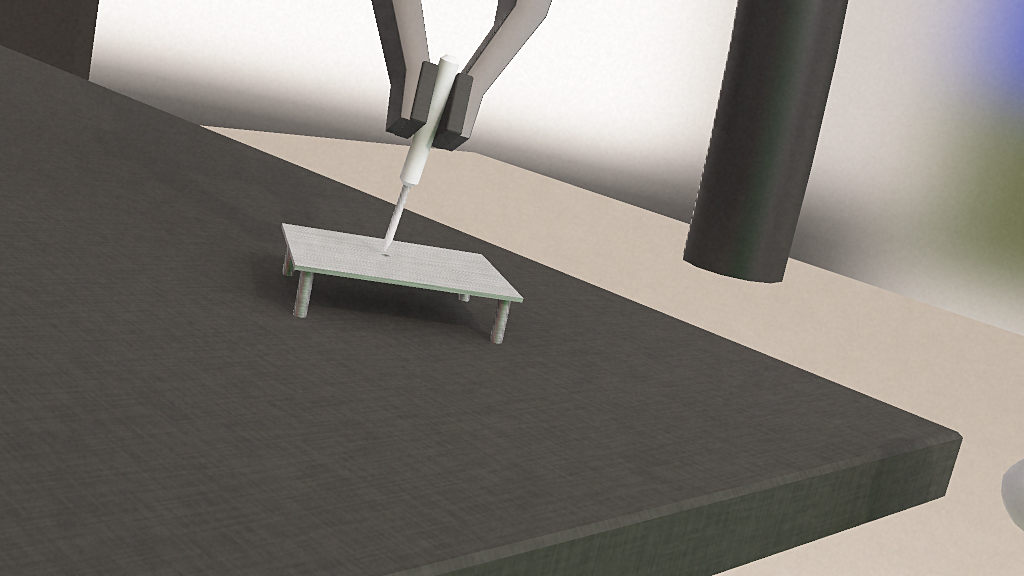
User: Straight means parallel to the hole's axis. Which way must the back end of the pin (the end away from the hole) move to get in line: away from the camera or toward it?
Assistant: Away from the camera

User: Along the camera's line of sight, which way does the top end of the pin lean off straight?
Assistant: Toward the camera

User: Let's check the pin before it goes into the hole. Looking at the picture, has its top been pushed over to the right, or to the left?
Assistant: Right

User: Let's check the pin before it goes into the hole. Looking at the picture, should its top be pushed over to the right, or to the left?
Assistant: Left

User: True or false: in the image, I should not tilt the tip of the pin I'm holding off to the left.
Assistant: True
